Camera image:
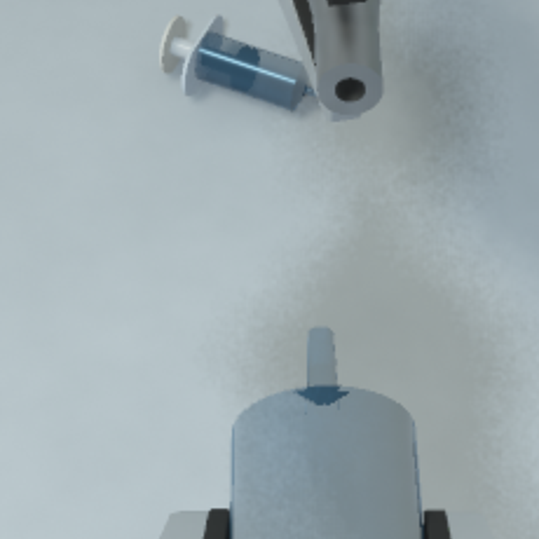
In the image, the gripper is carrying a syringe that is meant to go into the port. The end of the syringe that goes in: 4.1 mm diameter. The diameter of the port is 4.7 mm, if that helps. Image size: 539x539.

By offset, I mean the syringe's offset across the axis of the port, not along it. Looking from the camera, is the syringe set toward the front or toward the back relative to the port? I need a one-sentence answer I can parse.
It is set toward the front.
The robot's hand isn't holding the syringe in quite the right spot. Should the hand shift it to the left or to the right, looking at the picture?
It should shift it to the right.
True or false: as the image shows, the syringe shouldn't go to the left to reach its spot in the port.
True
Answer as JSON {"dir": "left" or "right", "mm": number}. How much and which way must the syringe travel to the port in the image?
{"dir": "right", "mm": 5.5}
